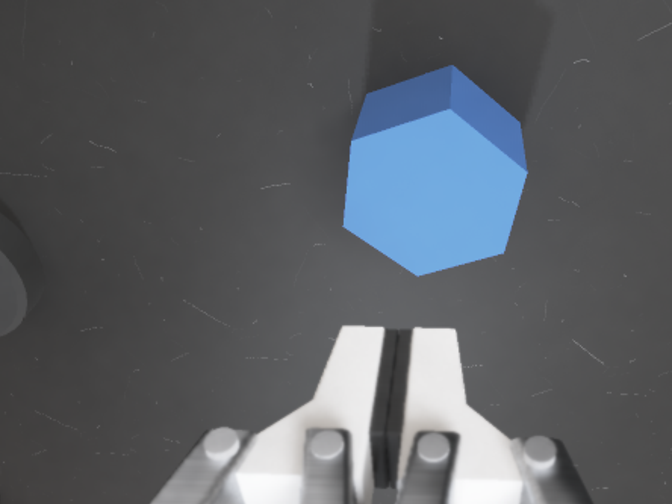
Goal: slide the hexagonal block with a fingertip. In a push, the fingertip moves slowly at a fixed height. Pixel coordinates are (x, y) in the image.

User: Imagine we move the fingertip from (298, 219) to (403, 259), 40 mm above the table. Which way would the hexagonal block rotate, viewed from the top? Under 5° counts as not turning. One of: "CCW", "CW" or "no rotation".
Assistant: CCW
